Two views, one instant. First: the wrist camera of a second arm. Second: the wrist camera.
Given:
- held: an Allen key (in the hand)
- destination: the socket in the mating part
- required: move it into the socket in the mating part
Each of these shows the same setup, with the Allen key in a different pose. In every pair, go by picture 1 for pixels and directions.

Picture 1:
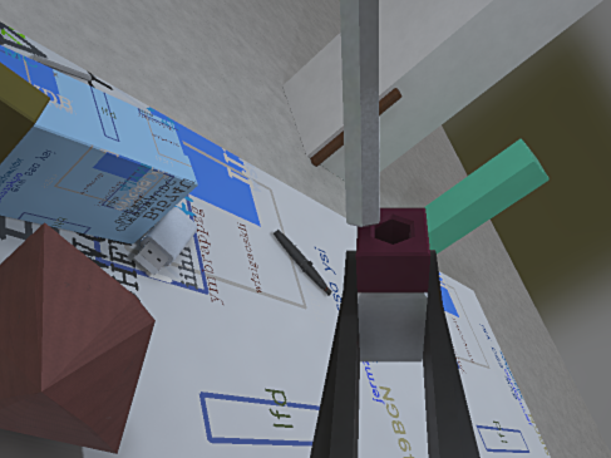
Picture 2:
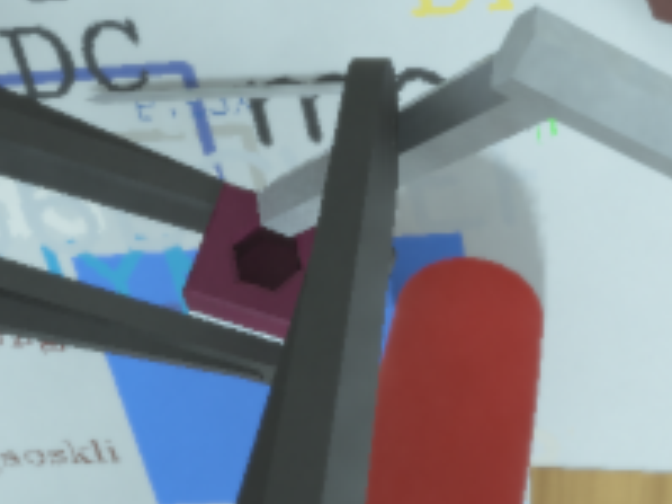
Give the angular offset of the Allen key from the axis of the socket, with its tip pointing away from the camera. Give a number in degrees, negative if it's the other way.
-19

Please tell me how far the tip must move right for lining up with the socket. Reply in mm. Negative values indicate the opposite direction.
4.1

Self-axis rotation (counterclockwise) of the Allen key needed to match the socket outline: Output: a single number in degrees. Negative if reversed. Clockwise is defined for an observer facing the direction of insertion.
1

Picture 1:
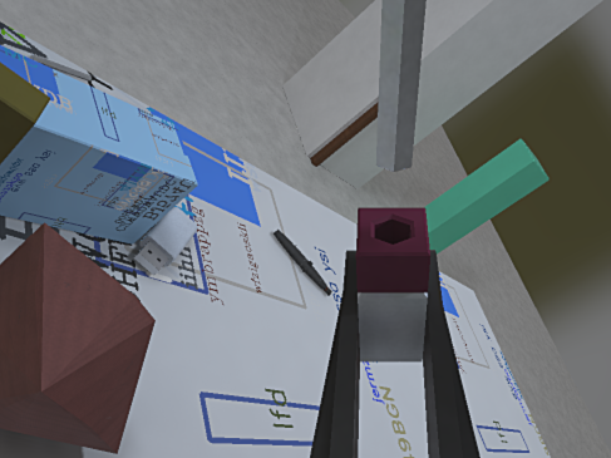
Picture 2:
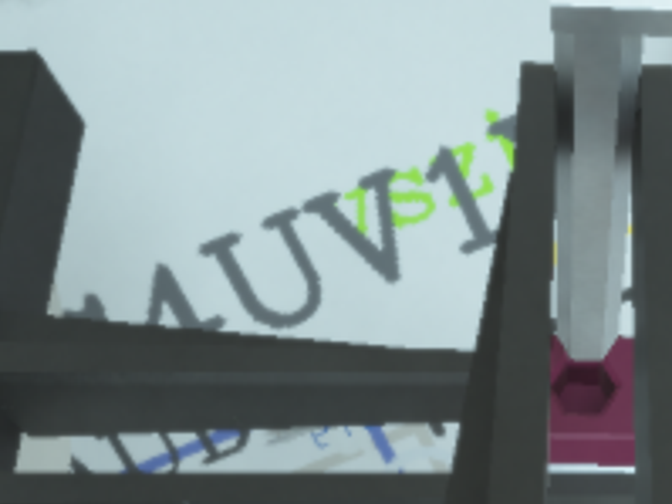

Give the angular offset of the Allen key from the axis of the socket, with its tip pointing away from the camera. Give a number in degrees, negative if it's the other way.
0

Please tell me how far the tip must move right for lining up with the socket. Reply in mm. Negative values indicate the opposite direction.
0.0

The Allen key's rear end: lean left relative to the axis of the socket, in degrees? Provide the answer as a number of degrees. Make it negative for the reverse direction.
-2

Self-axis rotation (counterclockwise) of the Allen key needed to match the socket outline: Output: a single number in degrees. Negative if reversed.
2

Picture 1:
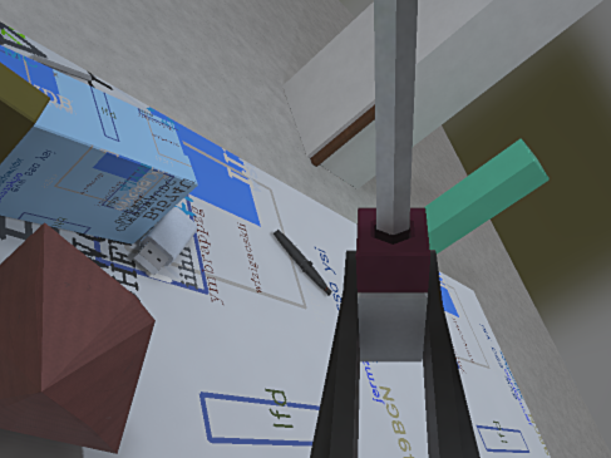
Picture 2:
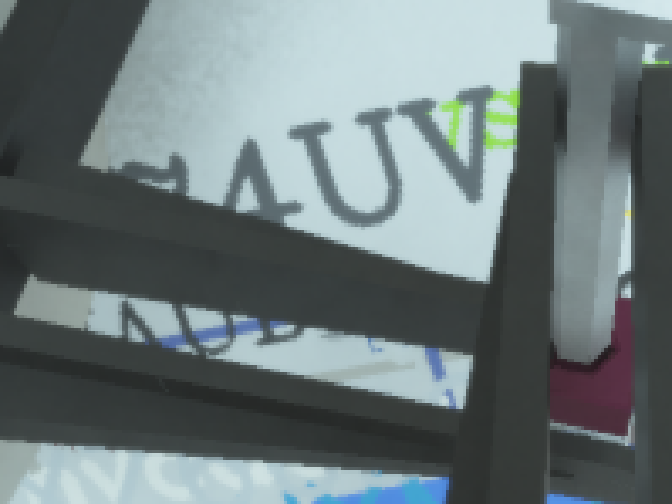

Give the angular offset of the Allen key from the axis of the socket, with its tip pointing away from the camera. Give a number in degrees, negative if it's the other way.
0

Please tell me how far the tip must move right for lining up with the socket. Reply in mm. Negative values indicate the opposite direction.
0.0

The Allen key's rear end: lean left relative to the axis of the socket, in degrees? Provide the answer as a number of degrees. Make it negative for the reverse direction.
0

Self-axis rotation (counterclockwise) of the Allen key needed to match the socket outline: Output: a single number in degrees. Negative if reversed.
0

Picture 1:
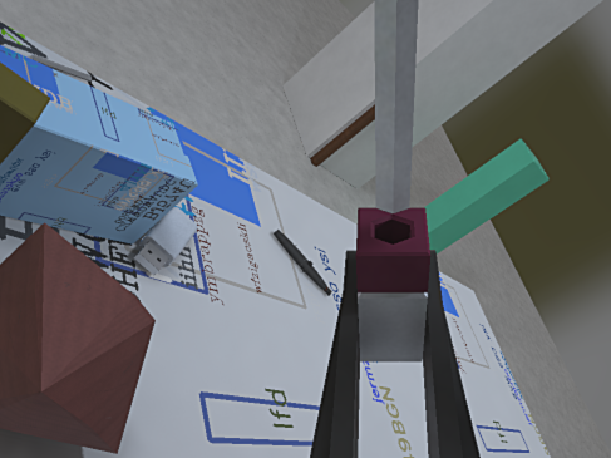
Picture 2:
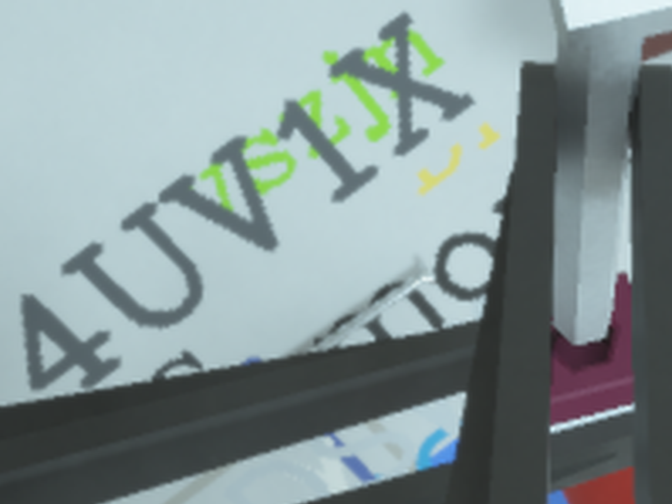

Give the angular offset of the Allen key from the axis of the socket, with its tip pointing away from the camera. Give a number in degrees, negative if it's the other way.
0

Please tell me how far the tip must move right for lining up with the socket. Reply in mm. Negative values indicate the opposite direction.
0.1

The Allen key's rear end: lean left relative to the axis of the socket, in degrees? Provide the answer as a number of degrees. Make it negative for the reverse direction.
0

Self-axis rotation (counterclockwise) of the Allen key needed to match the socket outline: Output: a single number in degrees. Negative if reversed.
0

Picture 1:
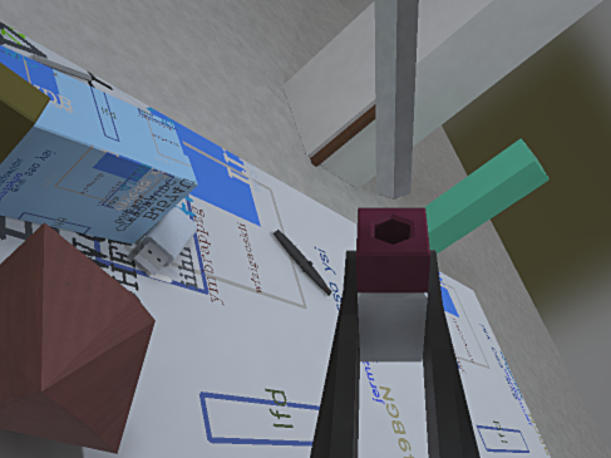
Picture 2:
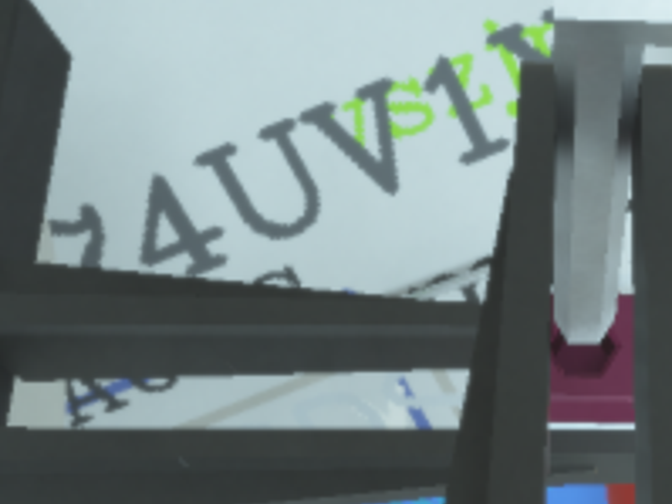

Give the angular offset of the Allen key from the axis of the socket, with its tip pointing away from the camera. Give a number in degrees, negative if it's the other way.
0

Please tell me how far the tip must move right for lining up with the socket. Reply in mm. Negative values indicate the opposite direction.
0.0

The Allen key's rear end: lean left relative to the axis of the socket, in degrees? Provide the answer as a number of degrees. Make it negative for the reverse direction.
0

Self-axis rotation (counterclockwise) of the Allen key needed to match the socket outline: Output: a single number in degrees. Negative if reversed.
0

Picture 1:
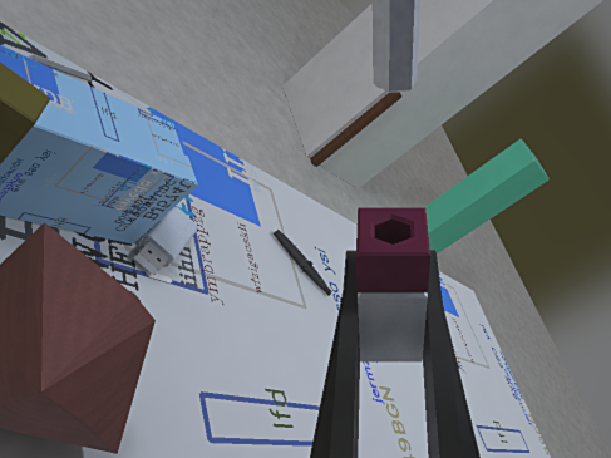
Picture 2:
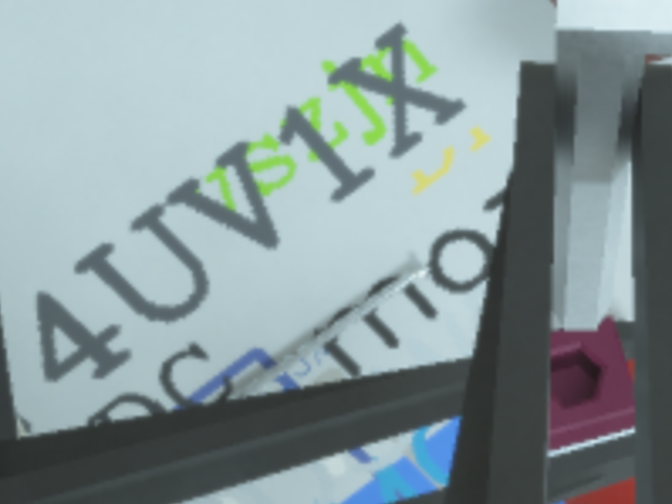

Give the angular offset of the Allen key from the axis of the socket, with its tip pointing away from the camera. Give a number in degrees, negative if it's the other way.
0

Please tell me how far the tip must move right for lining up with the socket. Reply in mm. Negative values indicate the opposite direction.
0.0

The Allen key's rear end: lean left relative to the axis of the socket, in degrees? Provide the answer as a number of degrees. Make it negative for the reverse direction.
0

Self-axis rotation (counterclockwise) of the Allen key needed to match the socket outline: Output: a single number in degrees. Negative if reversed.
17
